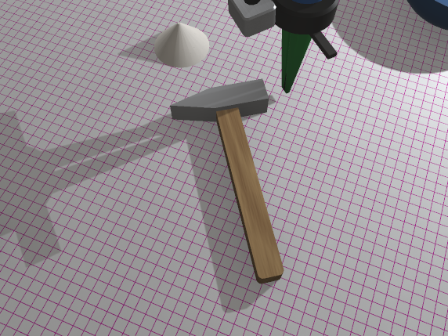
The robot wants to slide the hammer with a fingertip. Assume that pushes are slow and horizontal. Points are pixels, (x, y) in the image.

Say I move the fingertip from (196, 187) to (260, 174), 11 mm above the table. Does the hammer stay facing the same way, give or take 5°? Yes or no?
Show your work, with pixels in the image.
In the image, it goes mostly right.
The center of mass is at (229, 110).
The push's line passes below the center of mass.
Pushing right, below the center of mass, turns it counterclockwise.
Answer: No
